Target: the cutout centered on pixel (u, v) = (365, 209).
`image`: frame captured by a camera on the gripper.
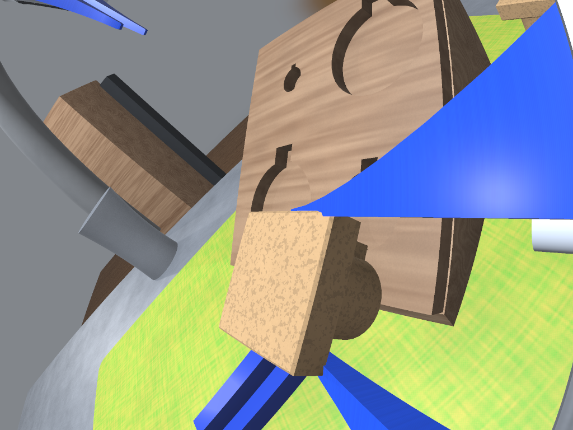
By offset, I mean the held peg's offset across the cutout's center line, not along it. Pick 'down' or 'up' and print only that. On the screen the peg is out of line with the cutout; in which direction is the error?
down

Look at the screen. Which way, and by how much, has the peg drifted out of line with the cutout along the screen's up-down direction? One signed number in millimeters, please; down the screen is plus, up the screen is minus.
+41.2 mm

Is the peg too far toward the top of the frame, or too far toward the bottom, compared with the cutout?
Too far toward the bottom

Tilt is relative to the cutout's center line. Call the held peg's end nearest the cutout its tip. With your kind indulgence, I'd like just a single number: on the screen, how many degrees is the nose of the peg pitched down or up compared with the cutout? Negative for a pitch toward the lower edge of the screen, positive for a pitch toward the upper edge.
-11°

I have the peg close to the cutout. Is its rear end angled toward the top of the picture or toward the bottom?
Top
